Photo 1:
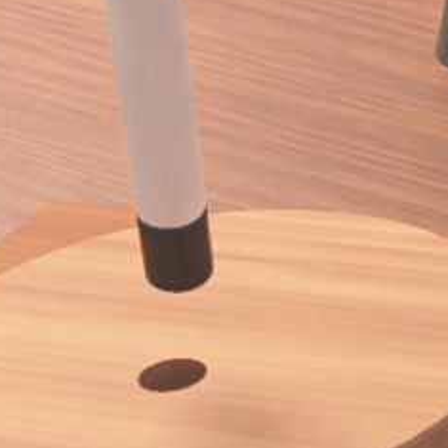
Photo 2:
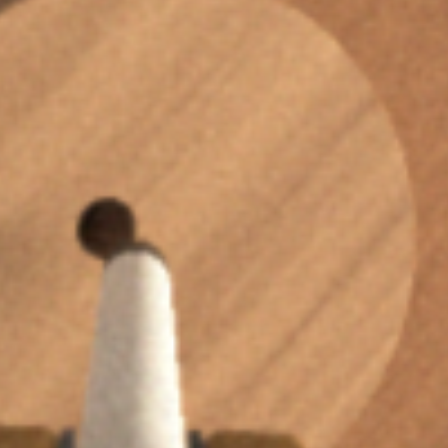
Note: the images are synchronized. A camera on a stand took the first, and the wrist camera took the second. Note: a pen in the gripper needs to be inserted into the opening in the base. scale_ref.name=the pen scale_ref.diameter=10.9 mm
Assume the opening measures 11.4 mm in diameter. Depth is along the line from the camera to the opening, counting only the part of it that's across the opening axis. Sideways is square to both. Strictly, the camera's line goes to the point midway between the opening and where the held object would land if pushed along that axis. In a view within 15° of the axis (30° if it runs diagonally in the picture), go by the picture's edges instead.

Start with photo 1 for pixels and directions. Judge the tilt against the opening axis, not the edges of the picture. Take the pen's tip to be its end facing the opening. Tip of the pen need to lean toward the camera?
Yes

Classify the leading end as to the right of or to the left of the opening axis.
Right

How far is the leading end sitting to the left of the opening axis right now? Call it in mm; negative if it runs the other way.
-4.1

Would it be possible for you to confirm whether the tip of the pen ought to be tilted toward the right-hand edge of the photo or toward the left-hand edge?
It ought to be tilted toward the right-hand edge.

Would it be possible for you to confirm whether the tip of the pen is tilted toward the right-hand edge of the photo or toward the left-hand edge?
It is tilted toward the left-hand edge.
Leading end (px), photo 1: (180, 273)
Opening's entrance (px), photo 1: (172, 374)
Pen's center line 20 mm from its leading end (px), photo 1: (166, 177)
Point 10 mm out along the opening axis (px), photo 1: (161, 320)
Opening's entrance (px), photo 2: (106, 228)
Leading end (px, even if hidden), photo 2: (135, 269)
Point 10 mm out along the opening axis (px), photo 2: (123, 238)
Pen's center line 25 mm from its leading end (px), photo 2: (134, 298)
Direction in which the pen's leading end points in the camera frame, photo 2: [0.01, -0.10, 1.00]
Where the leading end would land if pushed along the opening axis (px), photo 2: (106, 251)
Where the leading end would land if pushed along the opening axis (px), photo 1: (197, 368)

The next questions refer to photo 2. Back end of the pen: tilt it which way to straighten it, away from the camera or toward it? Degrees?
Away from the camera, 16°

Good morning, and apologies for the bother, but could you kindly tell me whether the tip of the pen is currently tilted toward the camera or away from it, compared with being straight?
Away
